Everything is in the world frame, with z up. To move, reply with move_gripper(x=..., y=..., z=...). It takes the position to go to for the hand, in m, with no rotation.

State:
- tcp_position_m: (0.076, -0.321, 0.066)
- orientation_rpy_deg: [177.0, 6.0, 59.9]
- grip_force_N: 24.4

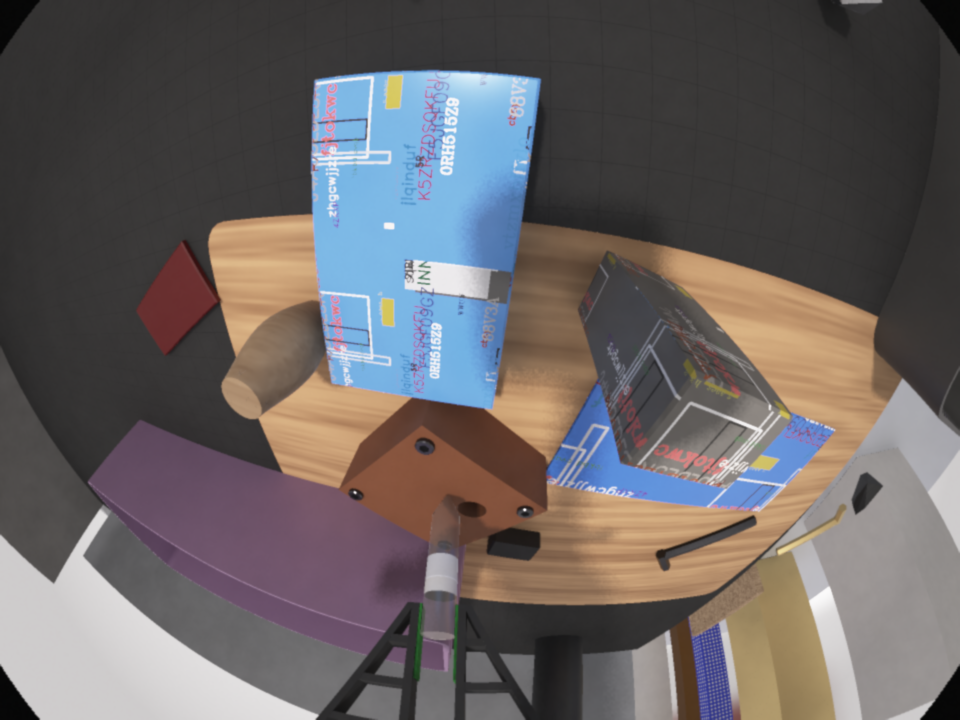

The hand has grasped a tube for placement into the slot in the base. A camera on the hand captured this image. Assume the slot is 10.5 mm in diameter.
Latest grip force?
24.4 N

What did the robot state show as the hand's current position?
(0.076, -0.321, 0.066)

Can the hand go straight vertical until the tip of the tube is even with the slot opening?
move_gripper(x=0.076, y=-0.321, z=0.065)

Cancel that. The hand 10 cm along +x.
move_gripper(x=0.176, y=-0.321, z=0.066)
